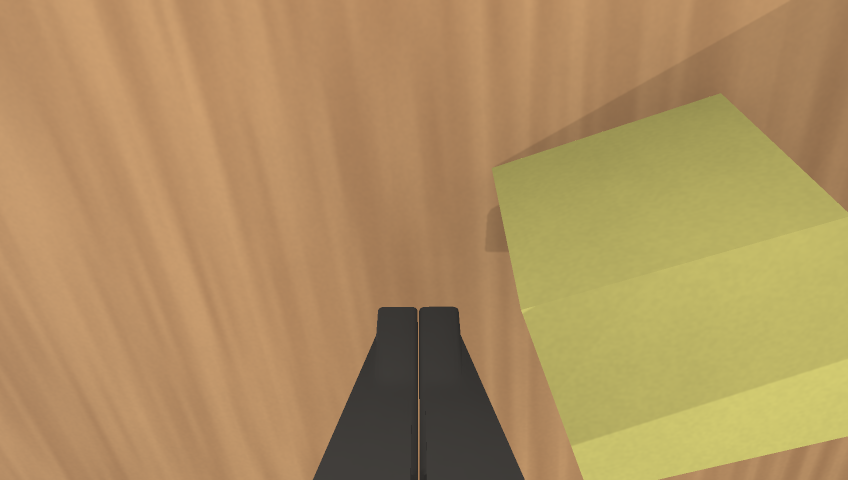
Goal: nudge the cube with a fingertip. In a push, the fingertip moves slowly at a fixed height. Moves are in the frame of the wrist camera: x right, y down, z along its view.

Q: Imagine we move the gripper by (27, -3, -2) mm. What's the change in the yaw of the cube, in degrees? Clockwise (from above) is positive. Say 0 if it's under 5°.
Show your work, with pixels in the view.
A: The push goes from (418, 325) to (595, 306).
In the view, it goes mostly right.
The center of mass is at (656, 288). Projected to the push's height, it's at (643, 262).
The push's line passes below the center of mass.
Pushing right, below the center of mass, turns it counterclockwise.
Answer: -18
